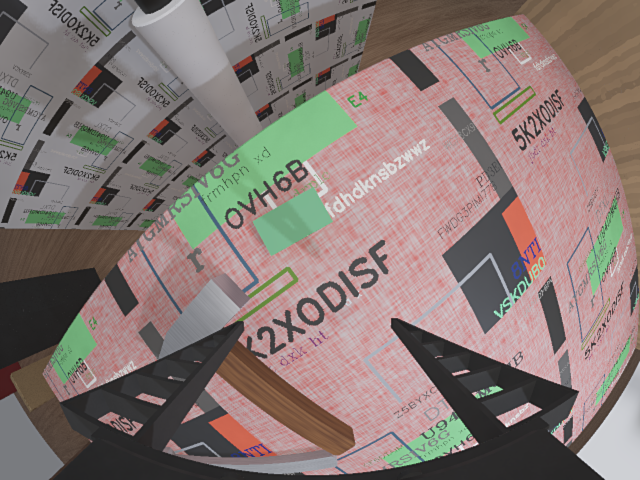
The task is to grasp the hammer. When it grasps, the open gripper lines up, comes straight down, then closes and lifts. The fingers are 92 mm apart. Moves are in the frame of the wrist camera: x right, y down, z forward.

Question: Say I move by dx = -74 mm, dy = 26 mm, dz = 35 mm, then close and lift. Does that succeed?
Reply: No

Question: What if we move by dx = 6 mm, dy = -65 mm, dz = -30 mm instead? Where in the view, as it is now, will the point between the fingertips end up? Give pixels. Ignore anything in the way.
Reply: [329, 213]

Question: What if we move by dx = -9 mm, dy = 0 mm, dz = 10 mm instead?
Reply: [303, 321]

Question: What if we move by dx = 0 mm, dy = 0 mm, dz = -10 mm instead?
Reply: [317, 332]

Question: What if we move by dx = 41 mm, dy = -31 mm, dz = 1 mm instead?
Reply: [385, 276]

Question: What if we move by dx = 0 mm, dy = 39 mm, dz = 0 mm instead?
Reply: [317, 380]

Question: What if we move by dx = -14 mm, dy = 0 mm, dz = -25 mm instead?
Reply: [290, 342]
